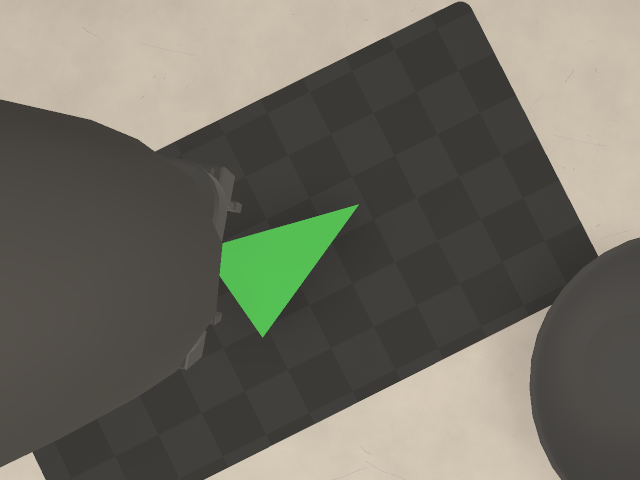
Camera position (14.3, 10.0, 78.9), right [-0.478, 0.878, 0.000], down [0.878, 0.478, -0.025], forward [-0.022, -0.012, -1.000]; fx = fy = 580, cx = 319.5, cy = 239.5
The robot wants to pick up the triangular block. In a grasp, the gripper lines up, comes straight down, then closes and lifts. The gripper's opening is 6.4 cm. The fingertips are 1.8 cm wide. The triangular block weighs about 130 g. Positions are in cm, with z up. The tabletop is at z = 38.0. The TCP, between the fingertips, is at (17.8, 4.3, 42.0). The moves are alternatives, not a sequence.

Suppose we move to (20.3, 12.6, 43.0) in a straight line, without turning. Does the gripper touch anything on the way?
Yes.

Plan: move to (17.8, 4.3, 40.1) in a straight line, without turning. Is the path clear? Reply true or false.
true

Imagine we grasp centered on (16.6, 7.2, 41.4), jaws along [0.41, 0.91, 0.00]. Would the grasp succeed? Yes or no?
Yes

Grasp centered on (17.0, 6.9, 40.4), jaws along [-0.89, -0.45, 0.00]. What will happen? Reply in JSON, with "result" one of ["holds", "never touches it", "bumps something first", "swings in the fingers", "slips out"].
{"result": "bumps something first"}

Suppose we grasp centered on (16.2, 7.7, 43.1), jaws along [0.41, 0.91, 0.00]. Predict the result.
The fingers miss it, and close on air.

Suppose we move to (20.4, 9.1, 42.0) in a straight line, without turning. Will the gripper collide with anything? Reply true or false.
true

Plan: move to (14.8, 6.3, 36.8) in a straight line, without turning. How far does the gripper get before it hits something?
About 2.2 cm

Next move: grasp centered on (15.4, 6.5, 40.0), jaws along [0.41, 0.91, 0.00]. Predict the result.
A finger hits the triangular block on the way in.

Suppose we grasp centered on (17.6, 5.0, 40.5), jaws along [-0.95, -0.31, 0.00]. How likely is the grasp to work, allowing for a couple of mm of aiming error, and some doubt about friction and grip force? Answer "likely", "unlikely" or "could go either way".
could go either way
